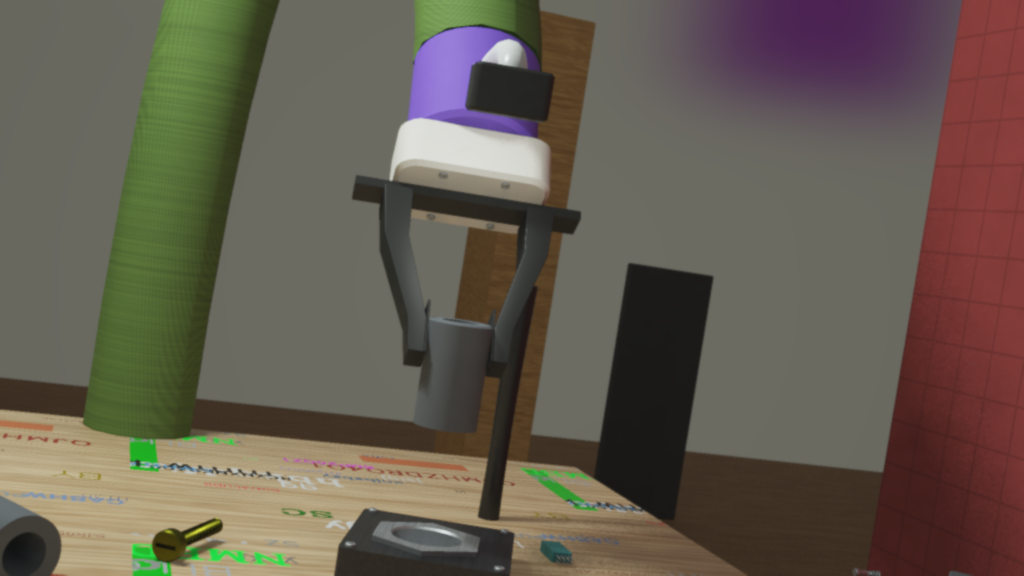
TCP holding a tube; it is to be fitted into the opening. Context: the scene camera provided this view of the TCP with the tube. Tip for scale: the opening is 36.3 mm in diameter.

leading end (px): [444, 426]
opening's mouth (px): [427, 536]
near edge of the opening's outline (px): [426, 544]
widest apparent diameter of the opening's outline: 70 px
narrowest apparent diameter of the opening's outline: 17 px
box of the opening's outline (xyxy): [392, 526, 462, 546]
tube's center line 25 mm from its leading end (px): [452, 378]
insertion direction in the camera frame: [-0.15, 0.99, 0.03]
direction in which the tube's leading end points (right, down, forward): [-0.15, 0.99, 0.03]
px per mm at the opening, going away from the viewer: 0.5
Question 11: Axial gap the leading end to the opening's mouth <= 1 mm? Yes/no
no
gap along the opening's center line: 57.5 mm
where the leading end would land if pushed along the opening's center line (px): [427, 536]
